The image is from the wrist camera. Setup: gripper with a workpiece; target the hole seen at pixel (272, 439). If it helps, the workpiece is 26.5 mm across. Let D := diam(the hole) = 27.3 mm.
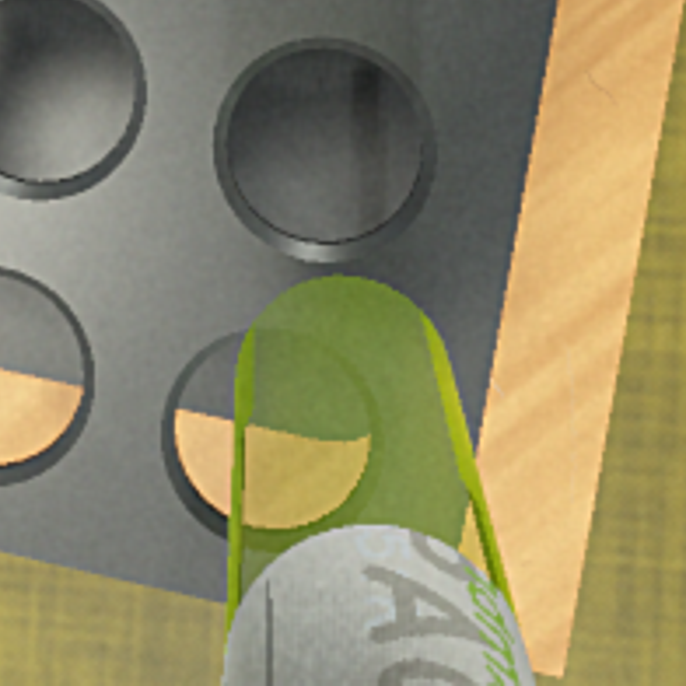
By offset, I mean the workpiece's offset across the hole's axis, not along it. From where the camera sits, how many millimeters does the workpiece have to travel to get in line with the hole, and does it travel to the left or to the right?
9.4 mm, to the left
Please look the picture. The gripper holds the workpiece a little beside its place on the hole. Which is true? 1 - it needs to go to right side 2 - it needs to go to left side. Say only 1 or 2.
2
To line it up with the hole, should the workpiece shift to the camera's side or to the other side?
the other side
